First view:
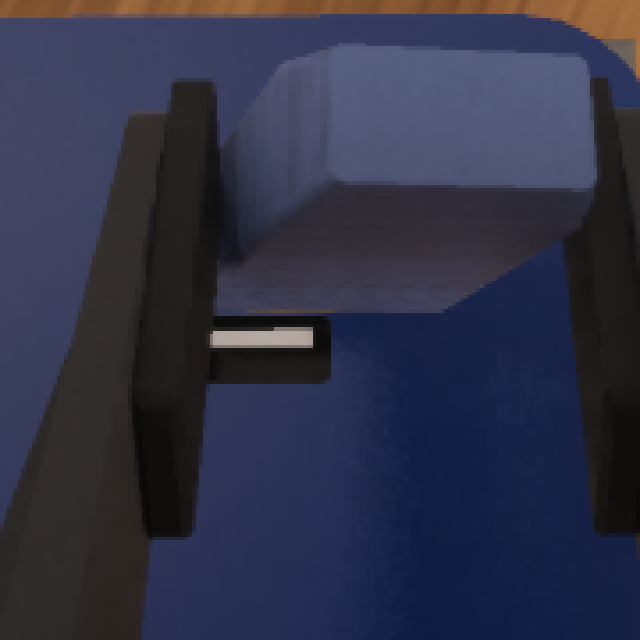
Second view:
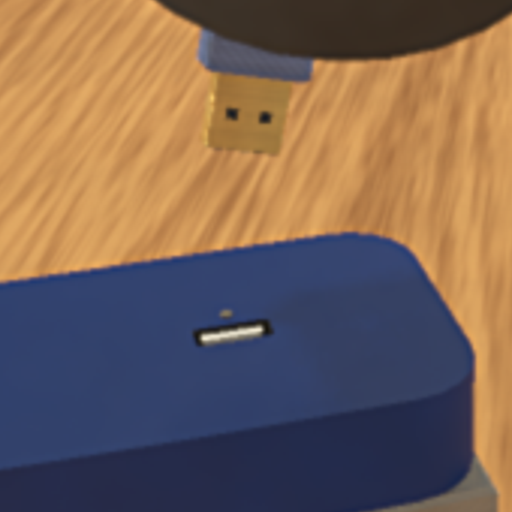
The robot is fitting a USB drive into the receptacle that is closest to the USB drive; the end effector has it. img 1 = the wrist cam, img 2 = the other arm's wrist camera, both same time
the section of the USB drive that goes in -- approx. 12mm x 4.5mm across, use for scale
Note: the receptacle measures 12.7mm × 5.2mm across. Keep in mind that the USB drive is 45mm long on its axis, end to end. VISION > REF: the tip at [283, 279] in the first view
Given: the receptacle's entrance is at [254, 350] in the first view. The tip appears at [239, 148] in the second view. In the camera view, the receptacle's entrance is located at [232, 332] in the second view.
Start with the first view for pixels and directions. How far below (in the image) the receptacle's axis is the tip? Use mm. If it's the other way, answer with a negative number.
-5.0
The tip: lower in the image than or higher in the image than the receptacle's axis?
higher
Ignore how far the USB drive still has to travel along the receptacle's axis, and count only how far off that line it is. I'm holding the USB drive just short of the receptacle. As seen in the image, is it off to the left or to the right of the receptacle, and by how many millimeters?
To the right, 3.9 mm
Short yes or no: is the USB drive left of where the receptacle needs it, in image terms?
No
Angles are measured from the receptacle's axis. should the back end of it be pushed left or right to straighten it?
left
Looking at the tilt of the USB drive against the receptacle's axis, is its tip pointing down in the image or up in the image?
down
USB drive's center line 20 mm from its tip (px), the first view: [348, 220]
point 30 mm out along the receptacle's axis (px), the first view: [223, 356]
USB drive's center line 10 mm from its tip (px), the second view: [250, 84]
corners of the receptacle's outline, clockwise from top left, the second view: [191, 330], [268, 318], [275, 334], [196, 347]
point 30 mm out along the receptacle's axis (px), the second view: [220, 161]
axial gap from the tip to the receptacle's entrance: 29.5 mm
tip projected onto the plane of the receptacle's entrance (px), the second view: [250, 312]
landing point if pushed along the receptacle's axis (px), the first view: [302, 286]
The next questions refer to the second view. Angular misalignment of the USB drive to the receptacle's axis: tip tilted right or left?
left
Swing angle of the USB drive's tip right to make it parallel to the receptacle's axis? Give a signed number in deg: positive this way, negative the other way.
13
